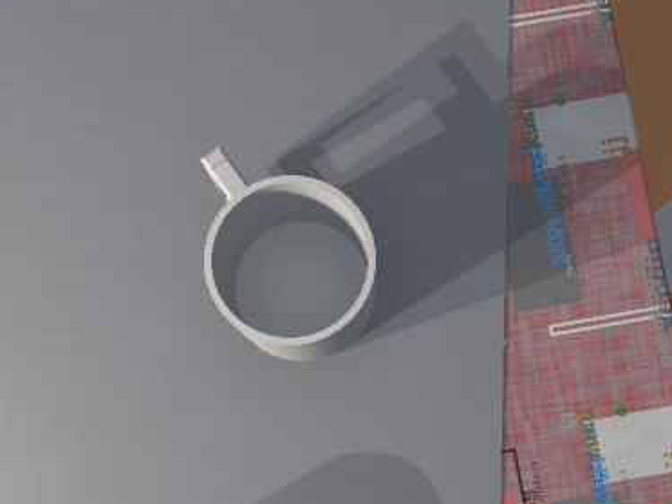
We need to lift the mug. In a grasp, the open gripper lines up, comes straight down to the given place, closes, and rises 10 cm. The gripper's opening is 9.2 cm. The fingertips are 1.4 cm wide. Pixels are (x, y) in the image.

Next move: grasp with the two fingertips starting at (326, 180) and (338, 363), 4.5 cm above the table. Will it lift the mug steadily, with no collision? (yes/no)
yes
